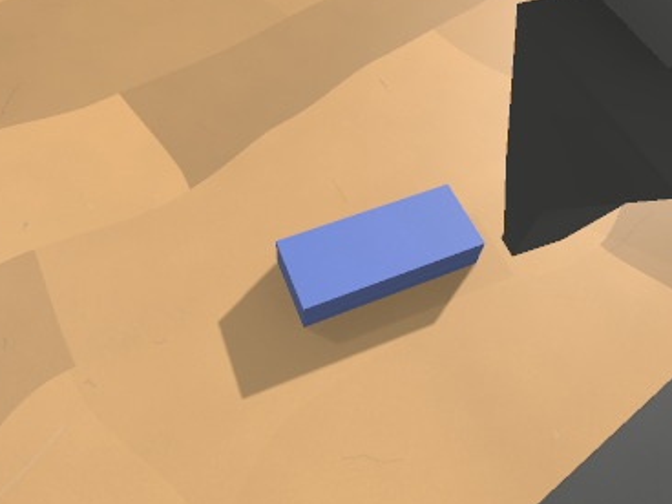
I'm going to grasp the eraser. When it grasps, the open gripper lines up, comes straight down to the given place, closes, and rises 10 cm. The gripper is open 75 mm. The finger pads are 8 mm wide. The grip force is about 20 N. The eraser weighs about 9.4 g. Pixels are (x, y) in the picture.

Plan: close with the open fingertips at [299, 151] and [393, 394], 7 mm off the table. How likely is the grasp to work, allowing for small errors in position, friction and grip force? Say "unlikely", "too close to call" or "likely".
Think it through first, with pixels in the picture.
Way in: clear.
The fingers overlap it by 4 mm from their tips.
Width at the pads: 20 mm
Once gripped, the pads press on it head-on.
Weight: about 9.4 g
Center of mass: [378, 252], 11 mm horizontally from the middle of where it's gripped
The pads can hold that.
Answer: likely
